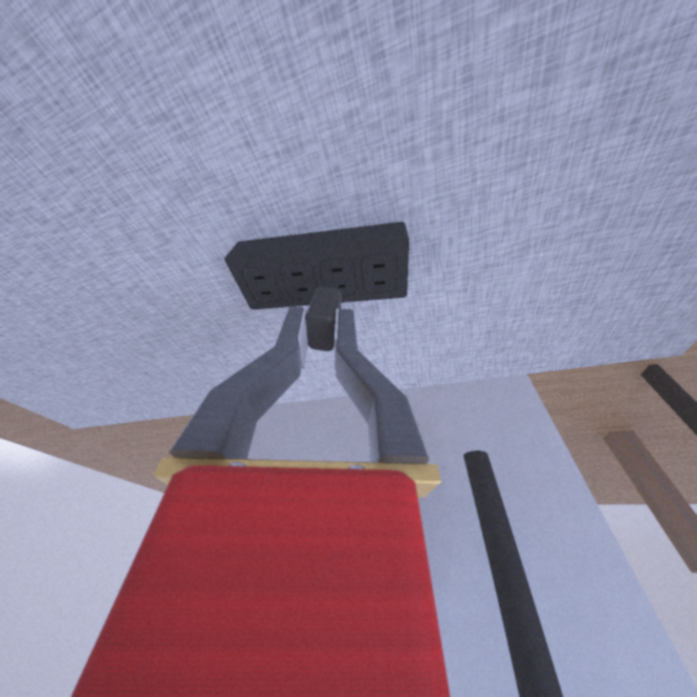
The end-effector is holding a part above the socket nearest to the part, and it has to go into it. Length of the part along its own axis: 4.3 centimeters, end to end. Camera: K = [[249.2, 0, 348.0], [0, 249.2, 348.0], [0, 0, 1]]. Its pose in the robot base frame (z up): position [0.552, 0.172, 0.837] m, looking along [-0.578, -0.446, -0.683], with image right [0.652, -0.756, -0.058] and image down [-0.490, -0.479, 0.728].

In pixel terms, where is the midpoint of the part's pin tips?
(334, 290)
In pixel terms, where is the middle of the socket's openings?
(338, 278)
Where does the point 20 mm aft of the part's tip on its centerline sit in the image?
(328, 308)
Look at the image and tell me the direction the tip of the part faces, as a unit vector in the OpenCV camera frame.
[0.15, -0.73, 0.67]
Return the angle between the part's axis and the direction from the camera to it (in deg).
36
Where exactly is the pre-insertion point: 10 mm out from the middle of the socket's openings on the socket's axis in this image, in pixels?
(337, 286)
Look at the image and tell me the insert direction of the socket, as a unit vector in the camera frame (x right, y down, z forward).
[0.06, -0.73, 0.68]
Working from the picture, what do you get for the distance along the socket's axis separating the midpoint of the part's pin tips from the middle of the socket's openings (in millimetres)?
12.0
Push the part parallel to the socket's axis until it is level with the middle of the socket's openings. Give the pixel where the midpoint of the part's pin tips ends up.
(335, 280)
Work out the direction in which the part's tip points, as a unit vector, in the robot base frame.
[0.07, -0.06, -1.00]
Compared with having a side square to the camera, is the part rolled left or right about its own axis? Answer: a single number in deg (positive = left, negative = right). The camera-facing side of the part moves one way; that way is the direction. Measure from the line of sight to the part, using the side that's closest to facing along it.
15
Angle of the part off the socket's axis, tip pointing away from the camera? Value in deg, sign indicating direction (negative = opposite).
-1
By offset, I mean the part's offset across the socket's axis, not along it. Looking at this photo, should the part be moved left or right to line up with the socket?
It should be moved right.
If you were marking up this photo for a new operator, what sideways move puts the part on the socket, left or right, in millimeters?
Right, 1.6 mm
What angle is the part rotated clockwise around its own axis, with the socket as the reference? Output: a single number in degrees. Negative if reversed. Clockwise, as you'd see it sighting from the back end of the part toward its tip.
11
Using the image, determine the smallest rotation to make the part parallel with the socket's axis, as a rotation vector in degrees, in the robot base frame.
[4, 4, 0]
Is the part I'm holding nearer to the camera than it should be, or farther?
It's farther than it should be.
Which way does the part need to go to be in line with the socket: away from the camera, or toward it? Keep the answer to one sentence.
It needs to go toward the camera.
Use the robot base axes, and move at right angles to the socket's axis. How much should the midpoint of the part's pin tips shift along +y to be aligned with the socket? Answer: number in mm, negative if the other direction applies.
-0.4
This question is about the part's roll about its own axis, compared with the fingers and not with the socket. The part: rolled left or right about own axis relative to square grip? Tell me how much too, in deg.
0 deg
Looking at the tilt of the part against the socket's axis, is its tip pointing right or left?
Right
